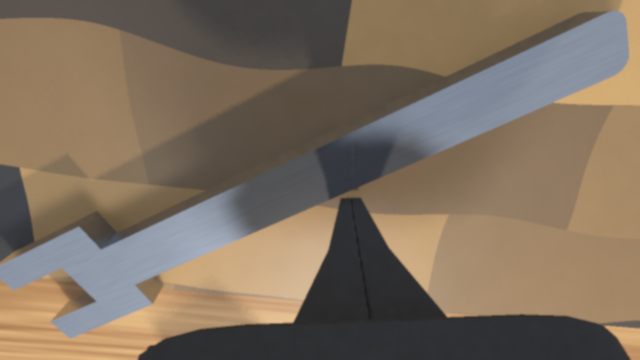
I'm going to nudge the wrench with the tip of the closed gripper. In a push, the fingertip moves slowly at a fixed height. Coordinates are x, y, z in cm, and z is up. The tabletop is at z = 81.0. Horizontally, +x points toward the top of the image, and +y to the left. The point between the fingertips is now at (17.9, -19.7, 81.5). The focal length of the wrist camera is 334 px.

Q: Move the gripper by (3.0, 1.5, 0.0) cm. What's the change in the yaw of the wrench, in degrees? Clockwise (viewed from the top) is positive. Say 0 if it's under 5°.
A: -18

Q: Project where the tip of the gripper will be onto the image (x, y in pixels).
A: (302, 115)

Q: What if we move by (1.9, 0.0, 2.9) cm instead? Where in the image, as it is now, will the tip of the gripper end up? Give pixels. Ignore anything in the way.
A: (366, 196)
